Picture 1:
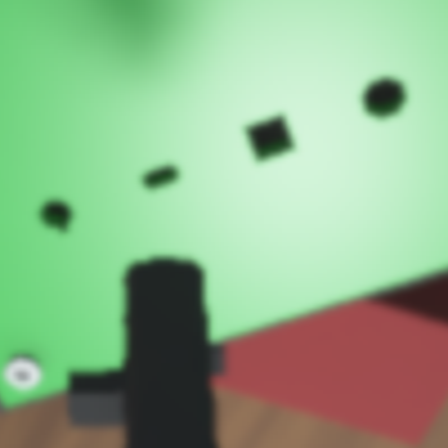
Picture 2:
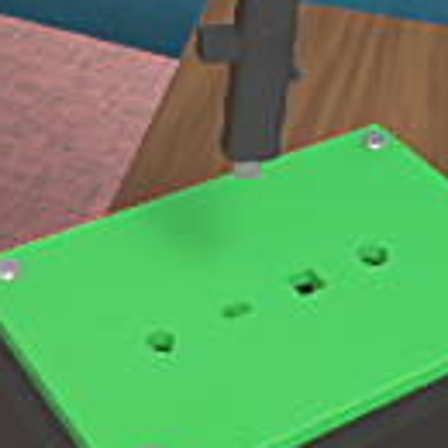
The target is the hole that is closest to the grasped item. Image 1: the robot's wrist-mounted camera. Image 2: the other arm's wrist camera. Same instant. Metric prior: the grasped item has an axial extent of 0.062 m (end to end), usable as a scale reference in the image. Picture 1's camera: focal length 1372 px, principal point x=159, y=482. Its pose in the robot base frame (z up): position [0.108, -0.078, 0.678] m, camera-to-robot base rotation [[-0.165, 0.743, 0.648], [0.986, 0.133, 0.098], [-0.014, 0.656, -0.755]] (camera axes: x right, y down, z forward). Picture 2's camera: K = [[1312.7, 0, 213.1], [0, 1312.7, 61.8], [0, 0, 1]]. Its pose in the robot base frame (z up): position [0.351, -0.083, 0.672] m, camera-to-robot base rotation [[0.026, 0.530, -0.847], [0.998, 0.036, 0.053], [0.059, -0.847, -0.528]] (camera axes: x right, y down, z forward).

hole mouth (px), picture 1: x=160, y=177
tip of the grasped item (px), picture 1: x=163, y=262
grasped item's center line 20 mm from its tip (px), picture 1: x=167, y=369
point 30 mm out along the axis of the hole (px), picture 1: x=157, y=312
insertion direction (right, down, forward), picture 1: [0.01, -0.66, 0.75]
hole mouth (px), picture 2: x=235, y=310
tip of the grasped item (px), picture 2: x=246, y=175
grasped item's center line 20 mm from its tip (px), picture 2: x=260, y=66
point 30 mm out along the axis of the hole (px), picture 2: x=249, y=162
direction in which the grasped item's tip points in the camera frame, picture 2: [-0.09, 0.85, 0.51]
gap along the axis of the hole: 25.0 mm
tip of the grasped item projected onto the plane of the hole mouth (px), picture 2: x=235, y=296
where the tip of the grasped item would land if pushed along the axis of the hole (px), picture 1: x=165, y=153

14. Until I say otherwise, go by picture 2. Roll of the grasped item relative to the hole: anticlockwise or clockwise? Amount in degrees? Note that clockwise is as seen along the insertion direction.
Hard to tell from this view: somewhere between 47 degrees clockwise and 14 degrees clockwise. A closer look or another angle would help.

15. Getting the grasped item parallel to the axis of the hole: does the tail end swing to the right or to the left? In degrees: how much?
2 degrees left

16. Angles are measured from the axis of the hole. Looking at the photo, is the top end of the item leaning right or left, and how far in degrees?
Right, 2°

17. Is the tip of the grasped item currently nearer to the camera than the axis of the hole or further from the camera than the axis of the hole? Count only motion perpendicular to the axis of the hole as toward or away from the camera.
further

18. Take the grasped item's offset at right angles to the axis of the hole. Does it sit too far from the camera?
Yes.

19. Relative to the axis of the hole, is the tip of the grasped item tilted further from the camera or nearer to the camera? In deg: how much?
1 degree nearer
